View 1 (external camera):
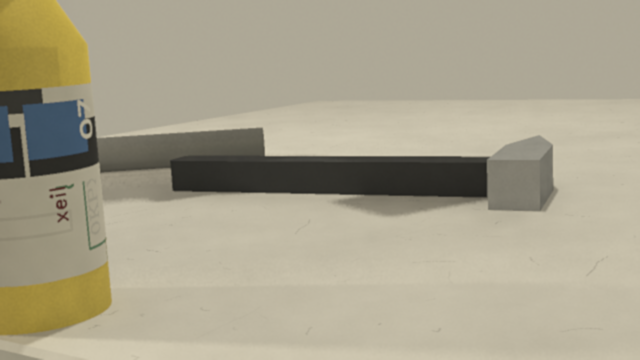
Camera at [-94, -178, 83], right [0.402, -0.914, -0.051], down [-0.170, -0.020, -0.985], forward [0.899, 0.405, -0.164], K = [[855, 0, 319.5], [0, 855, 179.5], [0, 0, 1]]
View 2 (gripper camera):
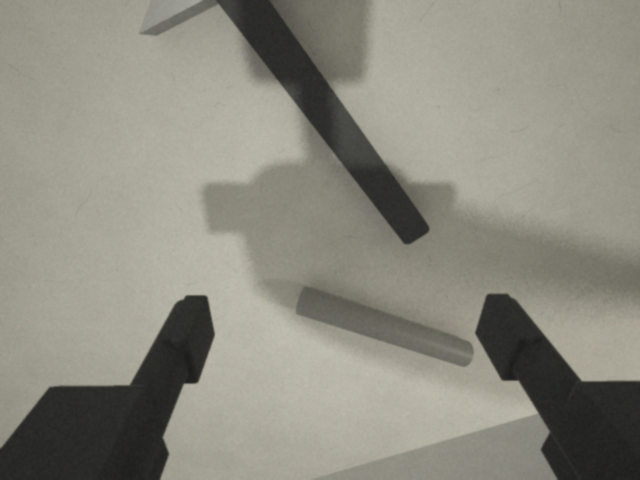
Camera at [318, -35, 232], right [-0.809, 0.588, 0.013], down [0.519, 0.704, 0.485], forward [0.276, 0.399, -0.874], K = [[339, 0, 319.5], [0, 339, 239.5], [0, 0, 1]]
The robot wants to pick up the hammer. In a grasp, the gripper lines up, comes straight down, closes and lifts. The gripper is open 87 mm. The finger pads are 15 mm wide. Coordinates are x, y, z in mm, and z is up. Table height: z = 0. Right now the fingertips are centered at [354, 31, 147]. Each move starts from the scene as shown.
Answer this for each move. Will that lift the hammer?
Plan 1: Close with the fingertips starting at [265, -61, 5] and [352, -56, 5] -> Yes.
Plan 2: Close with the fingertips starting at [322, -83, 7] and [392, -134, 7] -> No.
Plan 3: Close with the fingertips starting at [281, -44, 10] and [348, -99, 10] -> No.
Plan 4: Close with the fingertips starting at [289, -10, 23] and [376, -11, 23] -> No.
